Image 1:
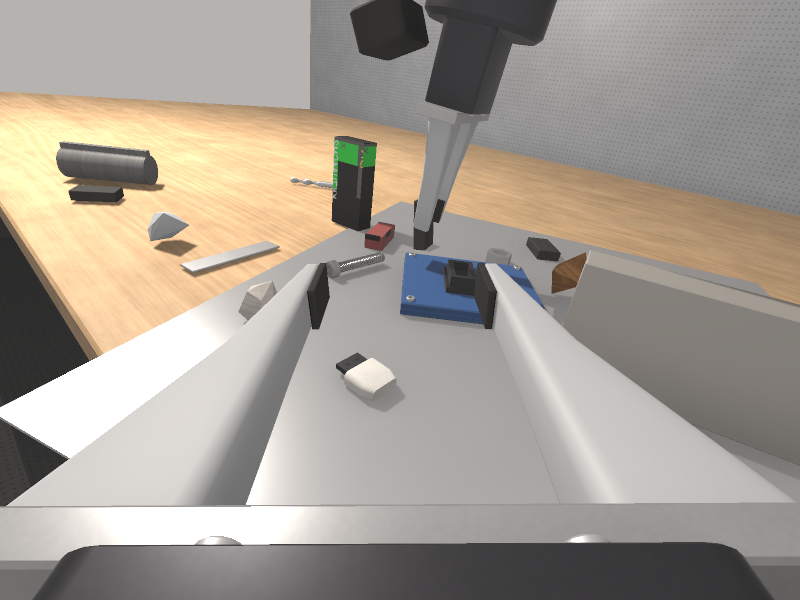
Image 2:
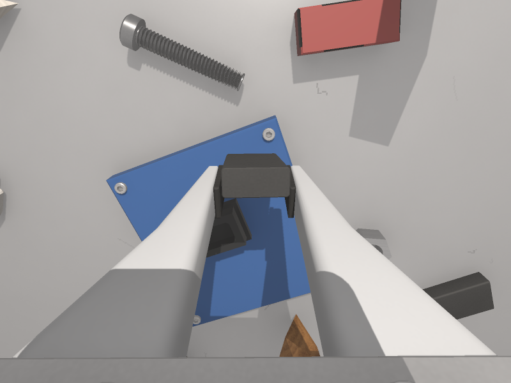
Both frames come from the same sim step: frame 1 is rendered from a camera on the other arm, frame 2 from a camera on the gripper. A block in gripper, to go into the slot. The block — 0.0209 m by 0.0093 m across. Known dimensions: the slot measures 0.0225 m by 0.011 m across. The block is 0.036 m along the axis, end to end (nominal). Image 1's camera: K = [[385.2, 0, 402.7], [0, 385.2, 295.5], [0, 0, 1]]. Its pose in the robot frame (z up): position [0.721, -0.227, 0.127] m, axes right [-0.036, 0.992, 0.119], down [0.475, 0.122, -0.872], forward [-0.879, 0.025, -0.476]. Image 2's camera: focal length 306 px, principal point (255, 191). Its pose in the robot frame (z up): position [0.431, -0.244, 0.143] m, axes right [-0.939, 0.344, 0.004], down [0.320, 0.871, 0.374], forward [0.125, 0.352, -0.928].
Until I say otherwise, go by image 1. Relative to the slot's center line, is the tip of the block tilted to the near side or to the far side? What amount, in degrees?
Near side, 4.3°
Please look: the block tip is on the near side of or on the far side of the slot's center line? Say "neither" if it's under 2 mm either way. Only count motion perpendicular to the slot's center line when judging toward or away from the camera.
Far side
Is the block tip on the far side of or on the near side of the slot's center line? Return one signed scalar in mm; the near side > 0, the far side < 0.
-27.2
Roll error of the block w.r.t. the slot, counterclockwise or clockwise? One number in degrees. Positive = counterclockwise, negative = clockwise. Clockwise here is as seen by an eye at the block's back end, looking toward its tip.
-20.0
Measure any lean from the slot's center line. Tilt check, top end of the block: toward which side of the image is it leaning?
Left
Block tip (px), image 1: (423, 246)
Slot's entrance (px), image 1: (462, 269)
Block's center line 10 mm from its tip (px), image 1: (423, 233)
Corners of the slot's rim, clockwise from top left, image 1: (453, 261), (468, 263), (471, 276), (455, 274)
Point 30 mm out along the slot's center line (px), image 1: (470, 227)
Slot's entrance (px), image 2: (209, 239)
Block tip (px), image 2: (251, 164)
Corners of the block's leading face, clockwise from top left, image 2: (226, 153), (277, 153), (276, 175), (226, 176)
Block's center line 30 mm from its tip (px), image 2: (255, 179)
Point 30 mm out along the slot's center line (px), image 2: (199, 281)
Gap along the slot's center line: 1.2 mm
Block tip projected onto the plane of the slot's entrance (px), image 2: (251, 163)
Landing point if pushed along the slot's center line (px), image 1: (423, 247)
